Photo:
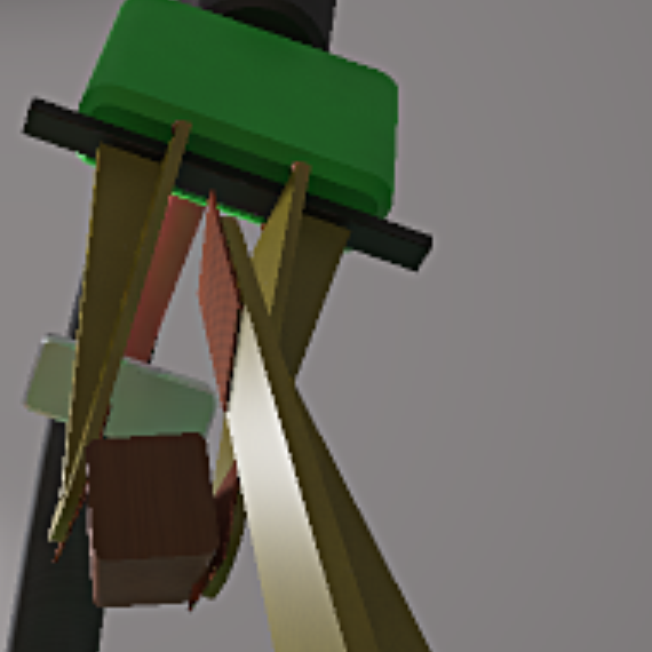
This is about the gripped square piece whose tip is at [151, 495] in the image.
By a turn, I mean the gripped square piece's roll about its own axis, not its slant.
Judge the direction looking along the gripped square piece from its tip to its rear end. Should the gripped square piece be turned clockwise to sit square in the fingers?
Yes
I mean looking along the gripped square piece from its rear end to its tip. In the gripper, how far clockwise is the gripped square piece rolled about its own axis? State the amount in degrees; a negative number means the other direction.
22
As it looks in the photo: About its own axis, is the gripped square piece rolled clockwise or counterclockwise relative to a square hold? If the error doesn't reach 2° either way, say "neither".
Counterclockwise
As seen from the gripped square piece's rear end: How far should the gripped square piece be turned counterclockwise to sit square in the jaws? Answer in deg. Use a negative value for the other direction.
22
